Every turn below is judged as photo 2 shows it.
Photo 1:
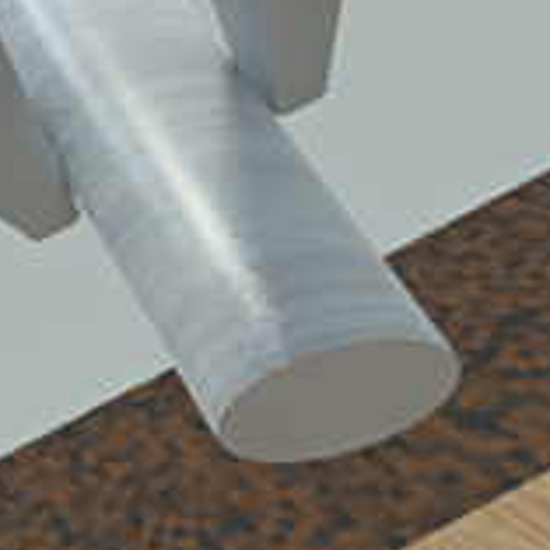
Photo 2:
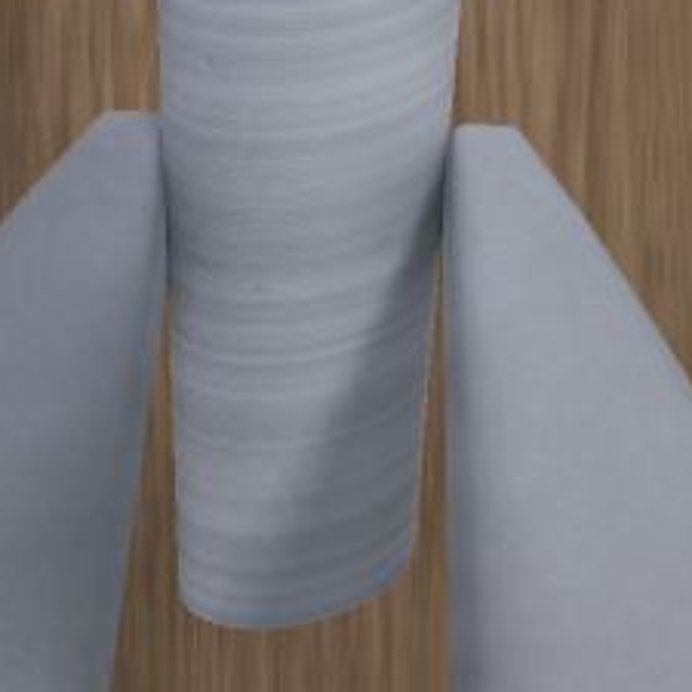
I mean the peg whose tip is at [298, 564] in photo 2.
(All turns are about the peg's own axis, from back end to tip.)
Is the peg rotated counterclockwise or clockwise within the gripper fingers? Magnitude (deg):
18° counterclockwise
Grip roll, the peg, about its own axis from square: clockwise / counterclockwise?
counterclockwise
